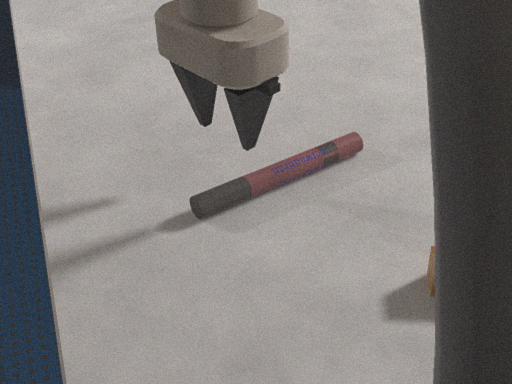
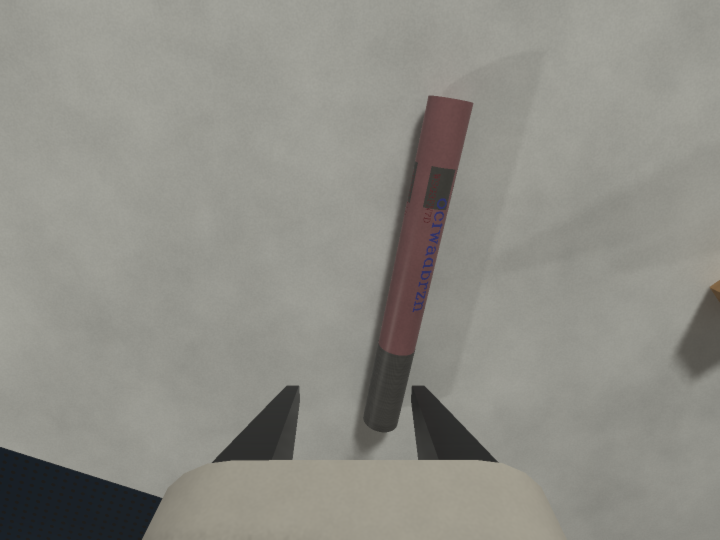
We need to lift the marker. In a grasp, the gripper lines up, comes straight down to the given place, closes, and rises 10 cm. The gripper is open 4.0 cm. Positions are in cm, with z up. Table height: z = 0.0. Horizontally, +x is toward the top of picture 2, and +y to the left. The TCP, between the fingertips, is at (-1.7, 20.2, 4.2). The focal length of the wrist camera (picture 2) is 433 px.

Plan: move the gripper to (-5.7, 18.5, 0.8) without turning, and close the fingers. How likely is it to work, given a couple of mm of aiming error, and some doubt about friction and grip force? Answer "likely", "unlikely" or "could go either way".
likely

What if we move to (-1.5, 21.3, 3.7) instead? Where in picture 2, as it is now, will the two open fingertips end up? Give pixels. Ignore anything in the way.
(270, 382) and (379, 382)

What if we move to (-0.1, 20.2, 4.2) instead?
(297, 353) and (413, 354)
